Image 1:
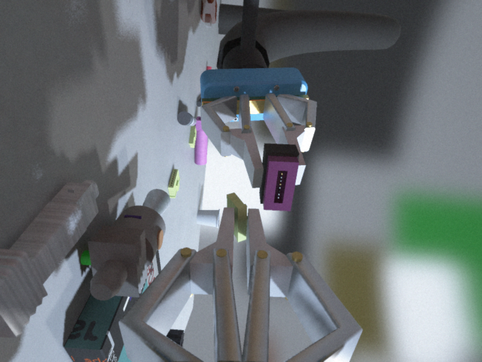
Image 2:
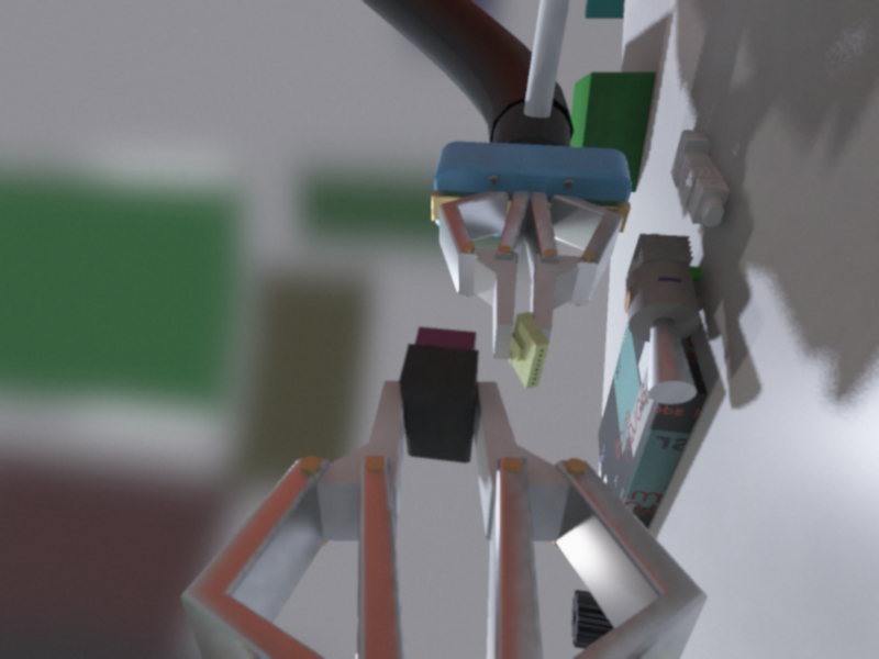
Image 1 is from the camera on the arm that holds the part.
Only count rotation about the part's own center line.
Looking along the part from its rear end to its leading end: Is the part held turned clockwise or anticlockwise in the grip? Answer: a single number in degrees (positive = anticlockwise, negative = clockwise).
3

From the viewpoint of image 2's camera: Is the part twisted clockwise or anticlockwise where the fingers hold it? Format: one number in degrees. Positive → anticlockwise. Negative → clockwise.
-3

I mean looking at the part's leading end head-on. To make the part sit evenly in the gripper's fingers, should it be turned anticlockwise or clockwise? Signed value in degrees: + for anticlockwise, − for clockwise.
3

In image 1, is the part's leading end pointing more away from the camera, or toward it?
Away
